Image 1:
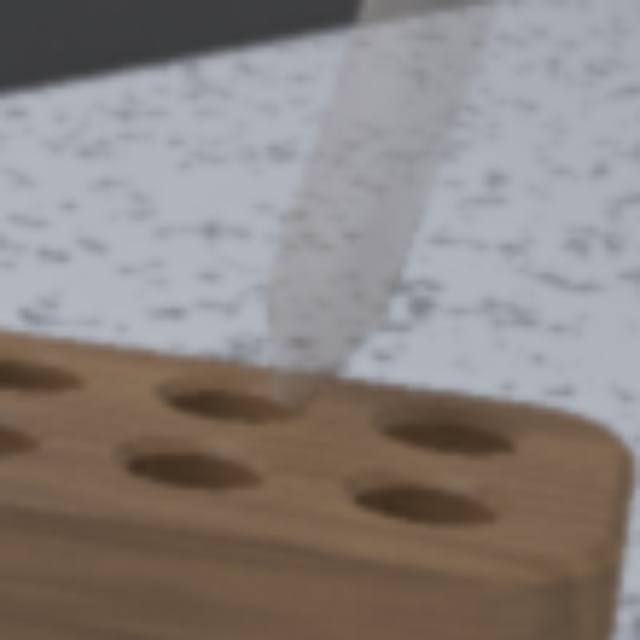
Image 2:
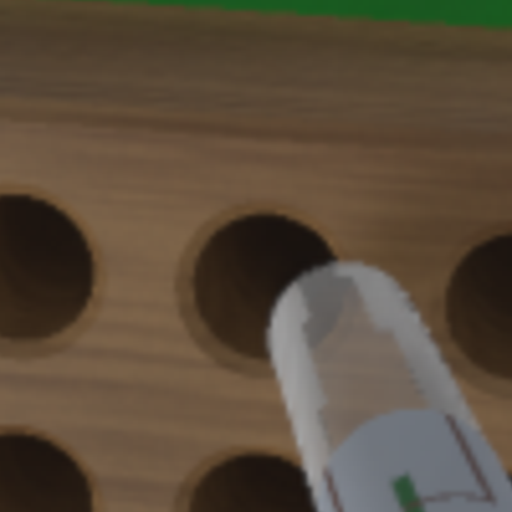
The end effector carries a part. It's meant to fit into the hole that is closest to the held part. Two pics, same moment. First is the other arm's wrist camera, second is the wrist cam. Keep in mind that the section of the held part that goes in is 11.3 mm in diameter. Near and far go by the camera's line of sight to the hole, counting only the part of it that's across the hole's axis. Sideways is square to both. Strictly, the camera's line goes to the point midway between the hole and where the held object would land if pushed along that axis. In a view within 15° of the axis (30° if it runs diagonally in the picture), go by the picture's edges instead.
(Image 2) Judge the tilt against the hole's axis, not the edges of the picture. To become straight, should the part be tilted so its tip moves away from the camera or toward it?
It should be tilted so its tip moves toward the camera.
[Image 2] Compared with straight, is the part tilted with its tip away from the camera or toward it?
It's tilted with its tip away from the camera.
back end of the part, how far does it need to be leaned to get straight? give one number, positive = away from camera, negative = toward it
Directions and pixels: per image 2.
+7.7°
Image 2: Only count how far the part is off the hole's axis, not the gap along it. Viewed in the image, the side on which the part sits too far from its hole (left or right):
Right
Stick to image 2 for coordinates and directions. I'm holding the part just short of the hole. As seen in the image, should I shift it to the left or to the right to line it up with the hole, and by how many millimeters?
To the left, 5 mm
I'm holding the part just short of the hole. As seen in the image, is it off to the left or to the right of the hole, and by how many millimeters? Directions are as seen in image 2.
To the right, 5 mm
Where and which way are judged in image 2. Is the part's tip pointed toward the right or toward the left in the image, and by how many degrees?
Toward the left, 11.2°
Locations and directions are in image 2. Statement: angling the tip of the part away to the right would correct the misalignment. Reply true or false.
true
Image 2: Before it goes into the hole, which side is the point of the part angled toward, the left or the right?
It's angled toward the left.
